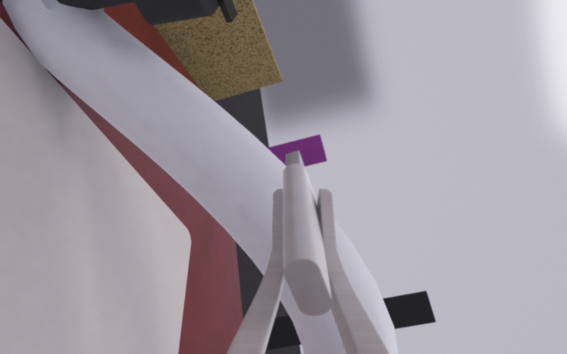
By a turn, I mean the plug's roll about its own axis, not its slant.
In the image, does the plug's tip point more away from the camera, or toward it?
Away
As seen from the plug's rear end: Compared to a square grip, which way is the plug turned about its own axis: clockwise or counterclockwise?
Counterclockwise
